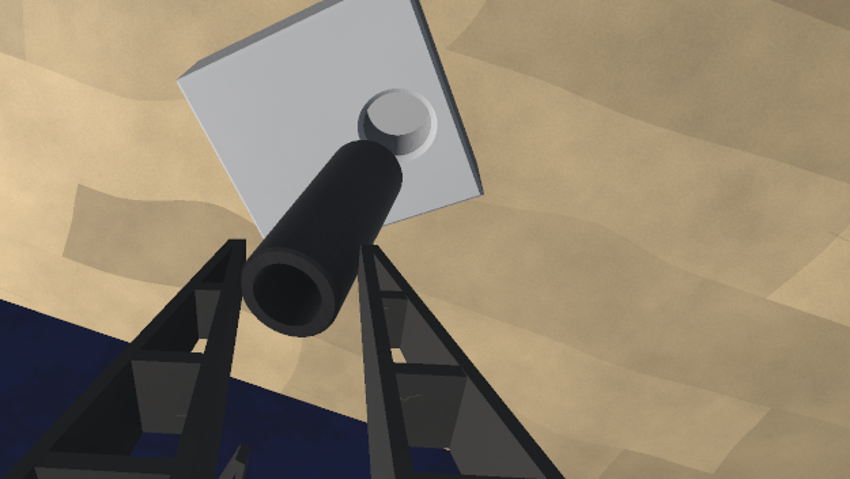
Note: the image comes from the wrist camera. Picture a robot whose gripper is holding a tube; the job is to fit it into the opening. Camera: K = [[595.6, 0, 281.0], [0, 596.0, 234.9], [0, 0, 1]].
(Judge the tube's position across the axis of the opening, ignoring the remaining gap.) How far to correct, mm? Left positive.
-9 mm
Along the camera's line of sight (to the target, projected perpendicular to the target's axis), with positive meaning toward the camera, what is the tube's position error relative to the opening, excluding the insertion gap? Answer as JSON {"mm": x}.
{"mm": -2}
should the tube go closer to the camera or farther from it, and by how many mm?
closer to the camera, 2 mm
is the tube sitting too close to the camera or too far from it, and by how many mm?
too far from the camera, 2 mm
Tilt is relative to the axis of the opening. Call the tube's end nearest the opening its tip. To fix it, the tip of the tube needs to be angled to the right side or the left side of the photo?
It needs to be angled to the left side.
